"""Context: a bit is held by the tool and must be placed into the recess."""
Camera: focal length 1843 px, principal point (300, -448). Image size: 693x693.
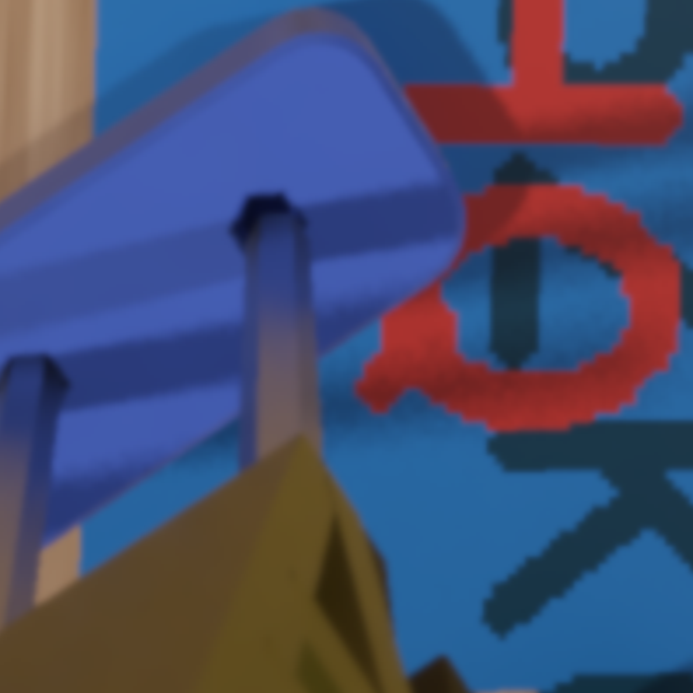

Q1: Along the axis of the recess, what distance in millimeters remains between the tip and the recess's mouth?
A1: 0.3 mm
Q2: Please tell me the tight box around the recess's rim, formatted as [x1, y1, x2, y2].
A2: [234, 194, 301, 259]
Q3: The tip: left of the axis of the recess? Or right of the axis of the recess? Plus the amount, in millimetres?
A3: right, 0.5 mm
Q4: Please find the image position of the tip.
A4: (277, 240)
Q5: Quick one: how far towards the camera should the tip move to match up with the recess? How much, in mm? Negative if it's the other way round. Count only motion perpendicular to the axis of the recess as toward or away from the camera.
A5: +1.0
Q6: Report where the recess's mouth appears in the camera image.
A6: (268, 226)
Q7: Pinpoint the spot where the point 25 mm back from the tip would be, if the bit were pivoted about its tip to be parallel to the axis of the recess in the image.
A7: (302, 382)
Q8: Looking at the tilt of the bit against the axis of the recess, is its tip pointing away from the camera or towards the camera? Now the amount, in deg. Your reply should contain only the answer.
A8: towards, 1°
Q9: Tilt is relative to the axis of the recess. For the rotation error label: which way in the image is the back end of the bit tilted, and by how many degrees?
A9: Left, 3°
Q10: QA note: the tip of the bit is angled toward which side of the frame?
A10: Right
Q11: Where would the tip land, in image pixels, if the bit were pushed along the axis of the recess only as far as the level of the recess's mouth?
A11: (277, 238)
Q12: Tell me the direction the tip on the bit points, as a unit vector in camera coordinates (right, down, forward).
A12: [-0.02, 0.00, 1.00]
